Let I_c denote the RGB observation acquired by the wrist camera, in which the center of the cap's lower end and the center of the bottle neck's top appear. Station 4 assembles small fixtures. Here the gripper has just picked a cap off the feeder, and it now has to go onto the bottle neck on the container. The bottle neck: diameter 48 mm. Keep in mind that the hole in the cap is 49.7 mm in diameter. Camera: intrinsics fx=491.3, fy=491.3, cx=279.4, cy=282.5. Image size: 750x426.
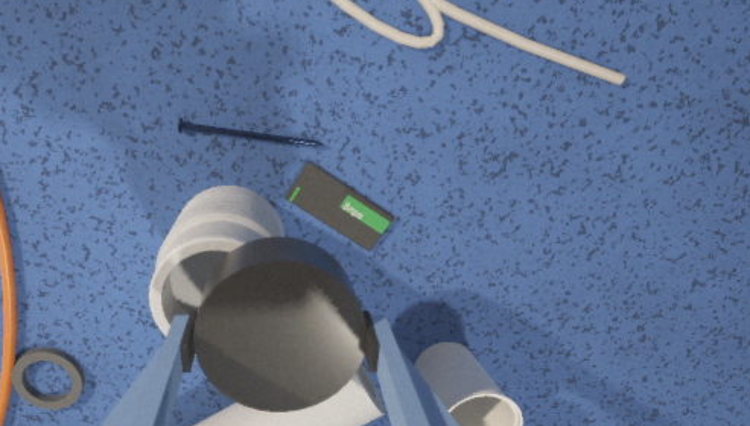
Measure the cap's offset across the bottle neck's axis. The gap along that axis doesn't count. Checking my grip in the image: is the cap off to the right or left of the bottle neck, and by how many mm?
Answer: Right, 21.8 mm
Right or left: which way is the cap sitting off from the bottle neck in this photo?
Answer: right
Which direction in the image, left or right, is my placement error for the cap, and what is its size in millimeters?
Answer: Right, 21.8 mm
